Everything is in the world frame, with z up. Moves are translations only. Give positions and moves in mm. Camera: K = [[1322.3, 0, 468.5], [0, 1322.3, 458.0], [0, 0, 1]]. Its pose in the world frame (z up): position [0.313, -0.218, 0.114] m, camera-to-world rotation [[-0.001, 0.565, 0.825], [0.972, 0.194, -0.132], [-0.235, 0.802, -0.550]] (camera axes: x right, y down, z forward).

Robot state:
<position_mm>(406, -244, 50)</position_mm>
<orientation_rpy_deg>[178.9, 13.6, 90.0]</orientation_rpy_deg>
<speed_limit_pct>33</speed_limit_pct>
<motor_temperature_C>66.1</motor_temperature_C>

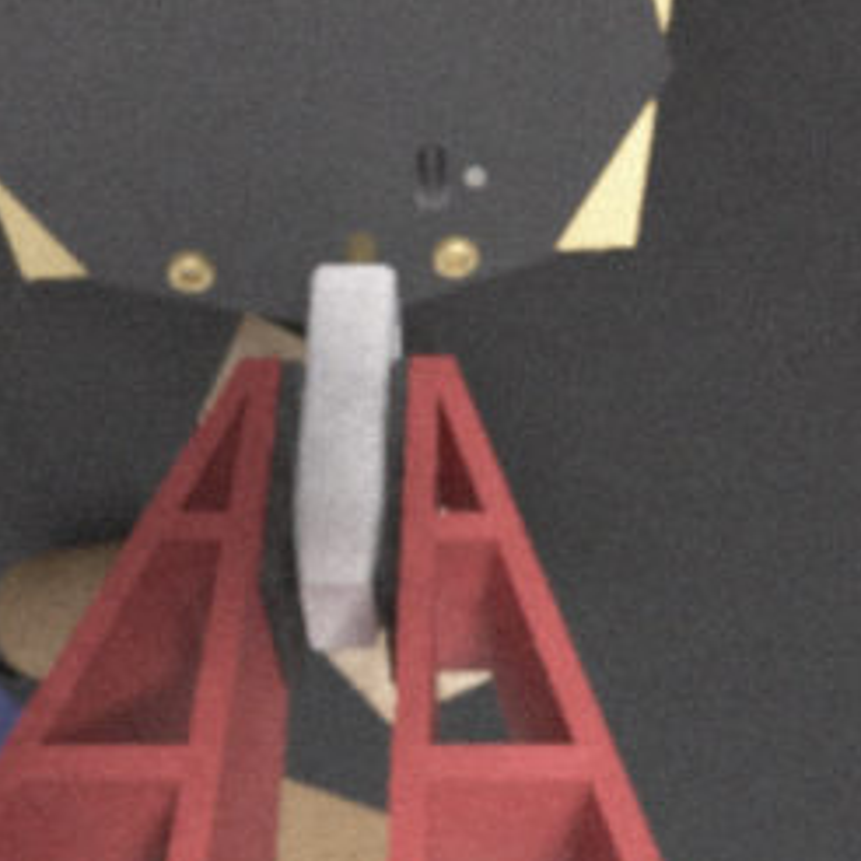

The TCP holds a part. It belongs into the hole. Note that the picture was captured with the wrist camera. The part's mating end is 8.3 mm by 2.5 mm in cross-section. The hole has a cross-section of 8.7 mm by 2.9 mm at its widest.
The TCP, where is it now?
(406, -244, 50)
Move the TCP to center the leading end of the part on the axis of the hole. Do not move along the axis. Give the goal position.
(406, -237, 48)
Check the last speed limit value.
33%
